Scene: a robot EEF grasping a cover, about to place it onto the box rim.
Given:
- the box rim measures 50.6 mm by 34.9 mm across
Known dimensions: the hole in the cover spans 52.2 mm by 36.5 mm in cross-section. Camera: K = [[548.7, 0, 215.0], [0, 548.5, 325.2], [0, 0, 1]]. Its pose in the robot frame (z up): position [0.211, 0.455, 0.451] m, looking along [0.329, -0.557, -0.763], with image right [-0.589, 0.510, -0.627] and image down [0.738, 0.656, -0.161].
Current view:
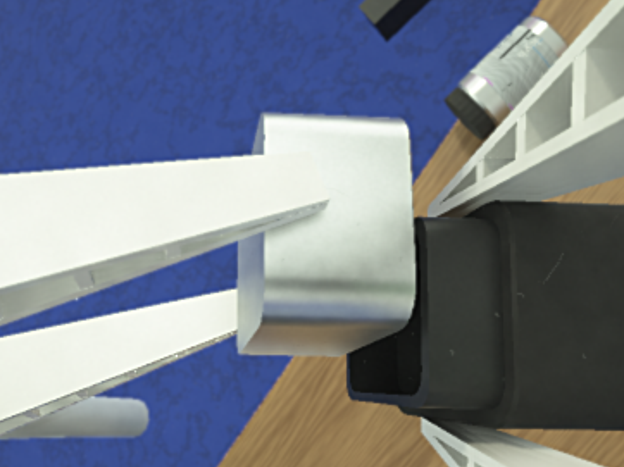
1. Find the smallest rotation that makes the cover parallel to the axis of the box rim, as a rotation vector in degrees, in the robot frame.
[0, 0, 0]
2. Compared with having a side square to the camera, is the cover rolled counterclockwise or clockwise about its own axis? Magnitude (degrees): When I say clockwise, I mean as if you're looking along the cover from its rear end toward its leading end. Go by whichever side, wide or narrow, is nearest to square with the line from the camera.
Counterclockwise, 18 degrees
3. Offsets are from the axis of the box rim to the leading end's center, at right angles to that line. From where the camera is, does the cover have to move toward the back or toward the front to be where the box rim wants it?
front
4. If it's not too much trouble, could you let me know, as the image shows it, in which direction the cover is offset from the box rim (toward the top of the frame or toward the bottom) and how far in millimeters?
Toward the top of the frame, 15 mm
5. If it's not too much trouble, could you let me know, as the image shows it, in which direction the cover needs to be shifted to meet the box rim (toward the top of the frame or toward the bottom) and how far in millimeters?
Toward the bottom of the frame, 15 mm
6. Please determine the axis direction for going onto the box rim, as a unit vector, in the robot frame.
[-0.56, 0.50, -0.66]
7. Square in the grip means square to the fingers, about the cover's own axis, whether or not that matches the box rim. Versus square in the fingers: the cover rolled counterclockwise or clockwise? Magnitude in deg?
Clockwise, 7 degrees
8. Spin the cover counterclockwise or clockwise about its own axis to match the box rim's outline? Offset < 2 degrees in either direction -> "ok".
Clockwise
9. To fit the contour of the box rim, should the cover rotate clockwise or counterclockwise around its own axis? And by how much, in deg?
Clockwise, 4 degrees
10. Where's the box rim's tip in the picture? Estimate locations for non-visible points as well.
x=378, y=322
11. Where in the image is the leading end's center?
x=363, y=255
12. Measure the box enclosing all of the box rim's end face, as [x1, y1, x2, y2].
[345, 208, 430, 409]
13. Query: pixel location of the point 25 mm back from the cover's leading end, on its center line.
x=251, y=252
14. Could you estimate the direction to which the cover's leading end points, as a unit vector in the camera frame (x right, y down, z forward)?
[1.00, 0.02, 0.04]
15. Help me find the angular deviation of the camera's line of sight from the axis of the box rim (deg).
71 degrees
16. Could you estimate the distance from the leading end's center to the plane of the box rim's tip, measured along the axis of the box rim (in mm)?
3 mm
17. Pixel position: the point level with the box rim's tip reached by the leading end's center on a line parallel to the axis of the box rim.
x=376, y=256
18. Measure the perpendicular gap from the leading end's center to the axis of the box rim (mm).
15 mm
